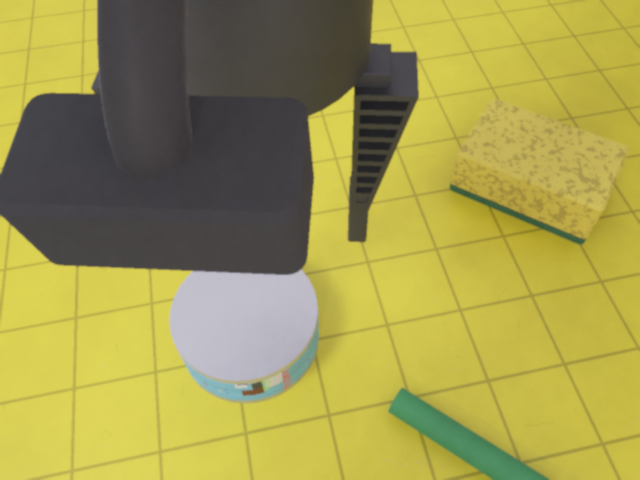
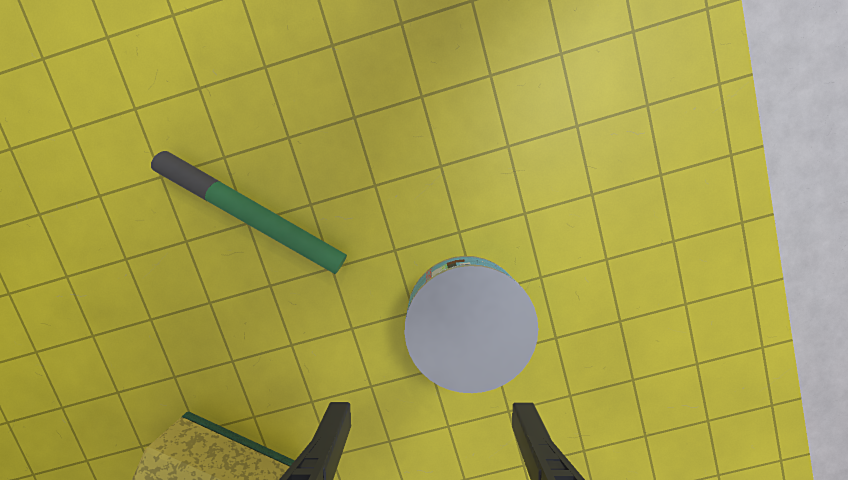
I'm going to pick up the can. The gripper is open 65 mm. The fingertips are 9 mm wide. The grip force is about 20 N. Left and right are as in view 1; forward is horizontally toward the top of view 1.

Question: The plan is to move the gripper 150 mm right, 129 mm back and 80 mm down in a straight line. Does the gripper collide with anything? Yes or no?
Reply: No
